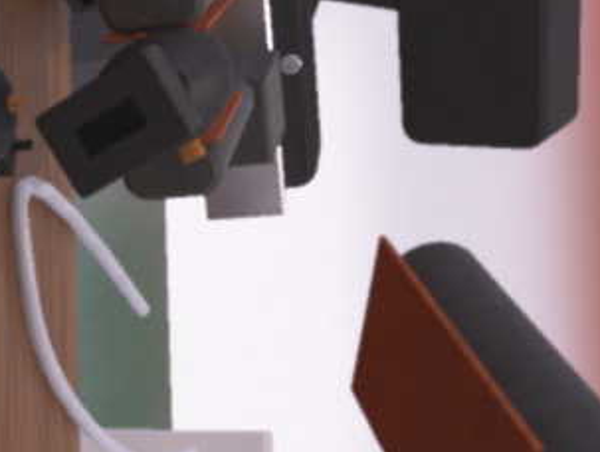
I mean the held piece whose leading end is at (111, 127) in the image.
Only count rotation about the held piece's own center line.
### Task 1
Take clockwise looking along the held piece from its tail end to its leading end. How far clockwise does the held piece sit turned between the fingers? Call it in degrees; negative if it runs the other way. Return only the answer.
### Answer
25
